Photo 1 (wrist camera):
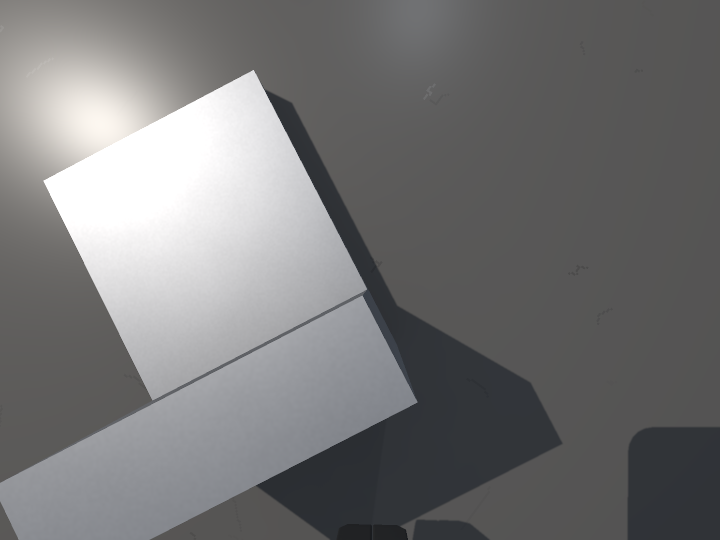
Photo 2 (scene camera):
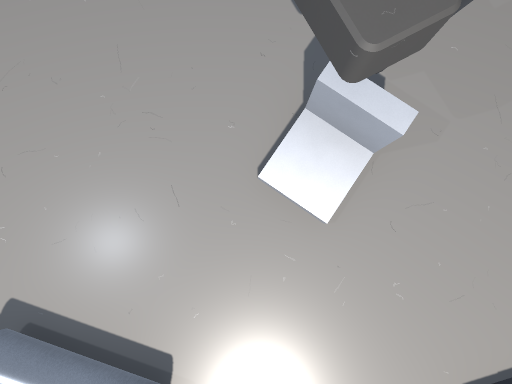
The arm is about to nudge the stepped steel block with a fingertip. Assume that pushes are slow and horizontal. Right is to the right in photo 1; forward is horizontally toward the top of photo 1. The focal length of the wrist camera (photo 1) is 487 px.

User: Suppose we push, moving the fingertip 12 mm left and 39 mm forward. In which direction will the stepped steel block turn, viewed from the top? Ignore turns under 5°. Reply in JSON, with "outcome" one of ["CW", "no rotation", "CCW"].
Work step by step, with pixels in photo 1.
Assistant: The push goes from (372, 535) to (312, 342).
In photo 1, it goes mostly up.
The center of mass is at (235, 319). Projected to the push's height, it's at (229, 321).
The push's line passes right of the center of mass.
Pushing up, right of the center of mass, turns it counterclockwise.
Answer: {"outcome": "CCW"}

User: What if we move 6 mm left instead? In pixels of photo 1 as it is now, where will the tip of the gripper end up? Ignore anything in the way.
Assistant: (341, 534)
